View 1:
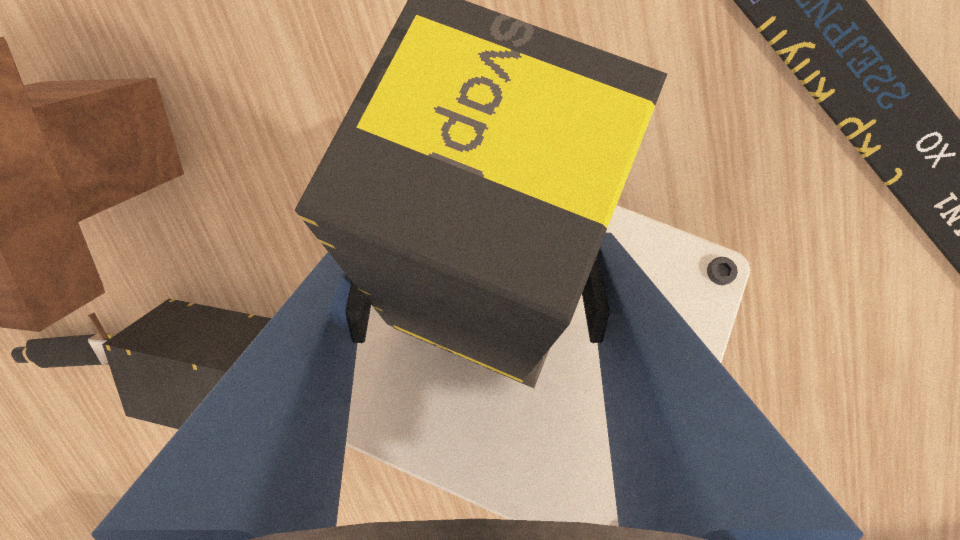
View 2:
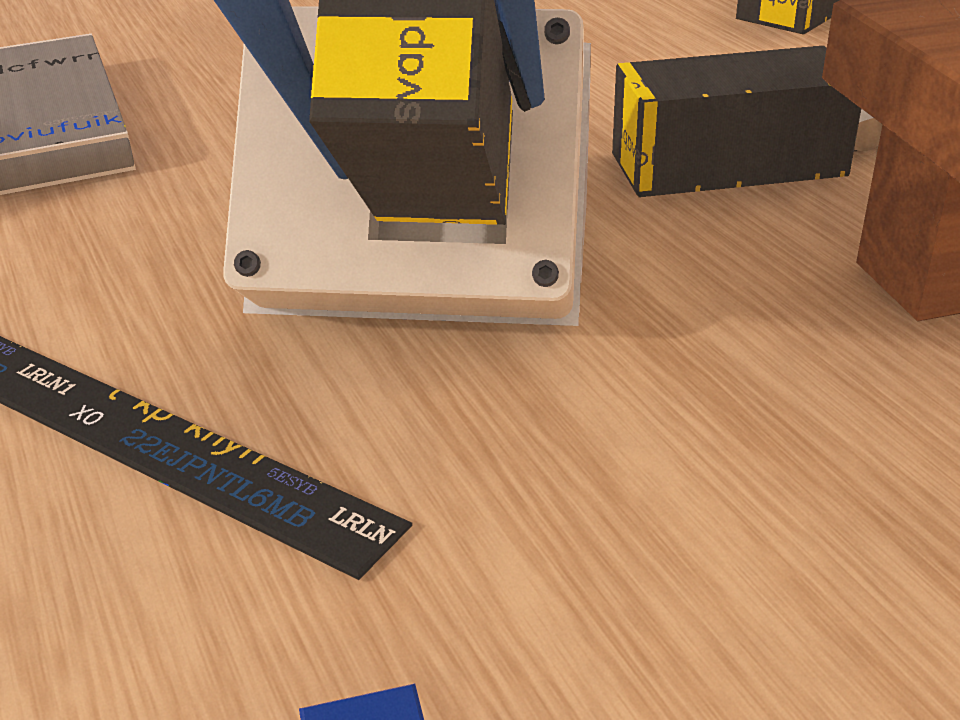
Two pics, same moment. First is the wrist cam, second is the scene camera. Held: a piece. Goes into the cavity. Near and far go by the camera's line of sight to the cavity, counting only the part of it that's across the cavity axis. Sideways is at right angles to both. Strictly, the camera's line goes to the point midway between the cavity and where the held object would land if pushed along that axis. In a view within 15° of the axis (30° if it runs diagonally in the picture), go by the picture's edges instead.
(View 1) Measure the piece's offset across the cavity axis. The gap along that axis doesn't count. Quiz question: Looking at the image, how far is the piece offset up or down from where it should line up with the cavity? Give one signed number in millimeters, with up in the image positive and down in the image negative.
-0.9 mm
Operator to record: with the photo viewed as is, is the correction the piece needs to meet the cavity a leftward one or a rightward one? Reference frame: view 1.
Rightward
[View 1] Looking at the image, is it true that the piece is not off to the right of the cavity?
Yes
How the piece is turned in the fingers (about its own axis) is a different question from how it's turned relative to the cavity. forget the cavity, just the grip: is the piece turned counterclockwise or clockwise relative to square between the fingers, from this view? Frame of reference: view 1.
clockwise
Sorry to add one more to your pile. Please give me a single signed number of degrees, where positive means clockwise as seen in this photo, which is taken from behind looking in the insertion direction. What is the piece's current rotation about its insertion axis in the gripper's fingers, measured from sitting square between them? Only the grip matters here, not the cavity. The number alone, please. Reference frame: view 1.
23
